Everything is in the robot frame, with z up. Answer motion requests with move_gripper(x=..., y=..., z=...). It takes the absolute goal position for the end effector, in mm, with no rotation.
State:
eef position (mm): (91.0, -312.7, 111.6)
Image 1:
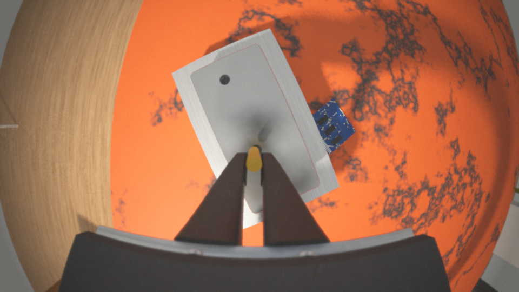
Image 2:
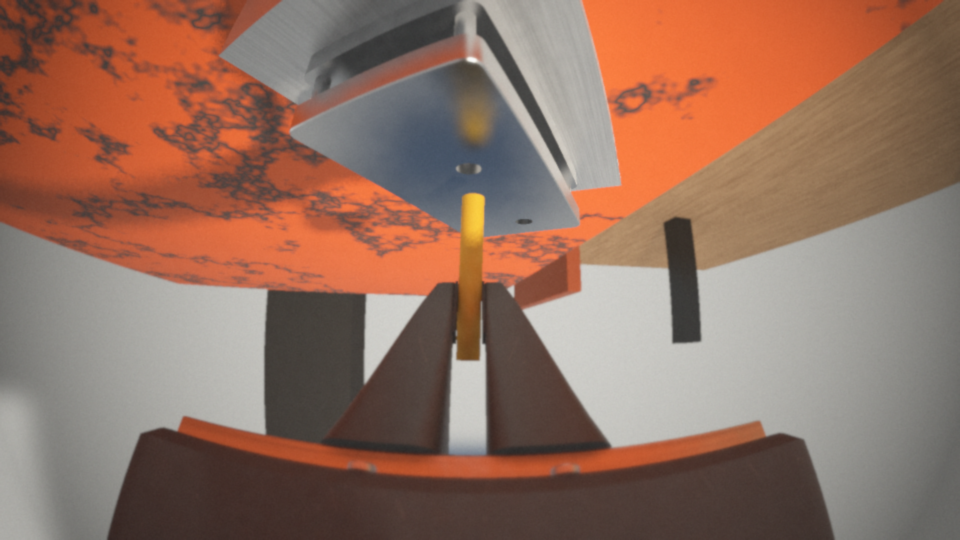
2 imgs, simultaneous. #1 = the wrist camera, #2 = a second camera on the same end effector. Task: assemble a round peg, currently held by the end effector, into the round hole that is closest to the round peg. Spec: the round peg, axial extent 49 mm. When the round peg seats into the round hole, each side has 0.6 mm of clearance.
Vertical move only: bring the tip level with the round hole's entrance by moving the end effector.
move_gripper(x=91.0, y=-312.7, z=101.8)
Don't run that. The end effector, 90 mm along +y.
move_gripper(x=91.0, y=-222.7, z=111.6)
